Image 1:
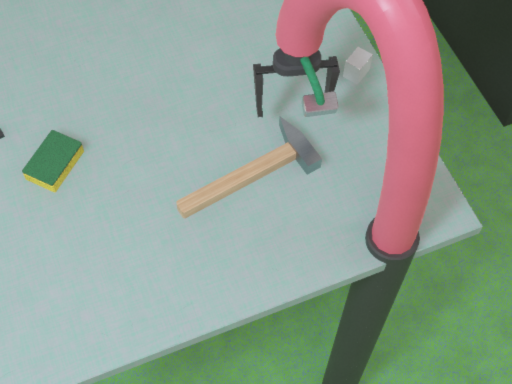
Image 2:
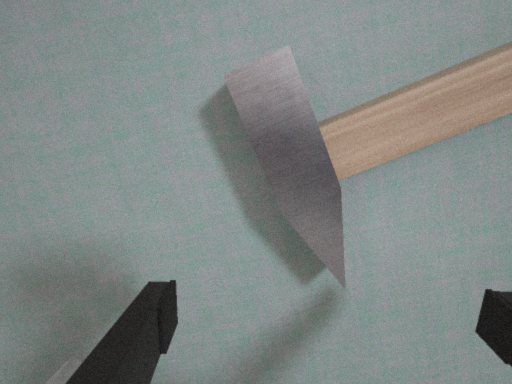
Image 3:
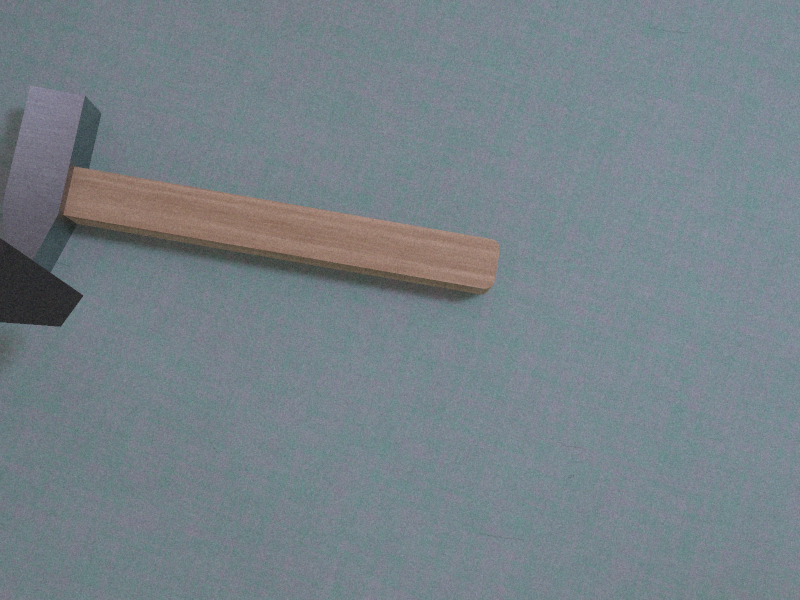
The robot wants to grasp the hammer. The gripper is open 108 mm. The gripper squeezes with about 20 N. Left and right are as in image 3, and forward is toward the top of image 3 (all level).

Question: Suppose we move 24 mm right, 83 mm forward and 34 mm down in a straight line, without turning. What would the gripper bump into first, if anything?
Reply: Nothing
